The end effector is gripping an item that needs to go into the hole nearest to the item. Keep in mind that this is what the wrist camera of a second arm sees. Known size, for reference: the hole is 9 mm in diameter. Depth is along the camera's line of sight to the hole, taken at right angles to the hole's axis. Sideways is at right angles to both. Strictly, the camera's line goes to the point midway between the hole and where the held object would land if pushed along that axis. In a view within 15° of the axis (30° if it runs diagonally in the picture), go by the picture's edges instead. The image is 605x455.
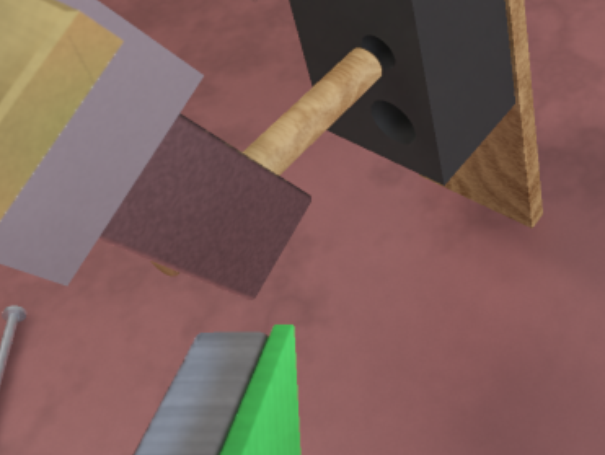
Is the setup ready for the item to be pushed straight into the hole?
Yes. It's lined up and straight, so slide it straight in.
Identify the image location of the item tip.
x=368, y=62
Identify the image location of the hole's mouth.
x=378, y=52
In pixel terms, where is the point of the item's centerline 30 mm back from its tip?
x=266, y=158
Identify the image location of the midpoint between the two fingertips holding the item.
x=230, y=218
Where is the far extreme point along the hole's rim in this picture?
x=370, y=59
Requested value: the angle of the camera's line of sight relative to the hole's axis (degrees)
59.0 degrees
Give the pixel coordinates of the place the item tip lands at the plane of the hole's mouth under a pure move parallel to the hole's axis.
x=378, y=52
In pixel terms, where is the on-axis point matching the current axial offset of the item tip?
x=368, y=61
